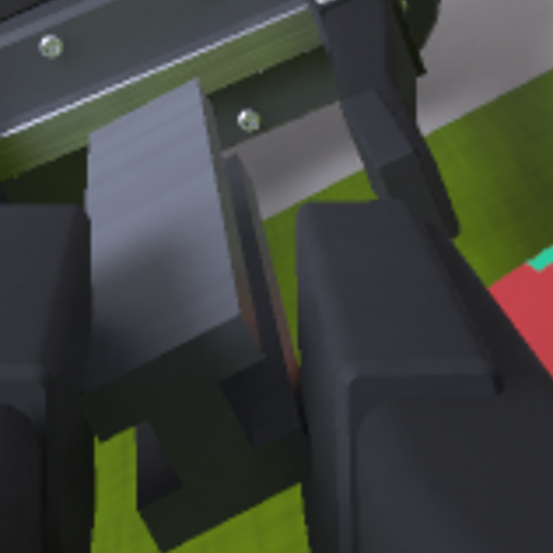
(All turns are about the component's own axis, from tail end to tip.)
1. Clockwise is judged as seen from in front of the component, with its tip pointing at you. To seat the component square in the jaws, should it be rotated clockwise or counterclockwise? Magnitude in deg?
26 degrees counterclockwise
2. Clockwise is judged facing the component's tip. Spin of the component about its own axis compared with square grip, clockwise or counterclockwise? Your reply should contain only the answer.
clockwise
